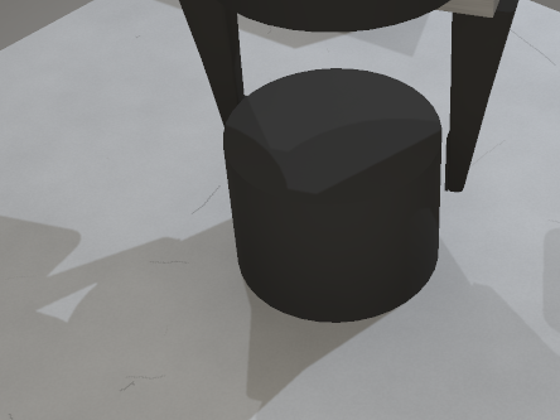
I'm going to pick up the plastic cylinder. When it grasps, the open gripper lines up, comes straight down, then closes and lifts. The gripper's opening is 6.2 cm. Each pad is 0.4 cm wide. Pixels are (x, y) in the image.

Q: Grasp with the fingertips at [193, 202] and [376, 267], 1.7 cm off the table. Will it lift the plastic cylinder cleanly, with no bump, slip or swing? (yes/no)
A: no
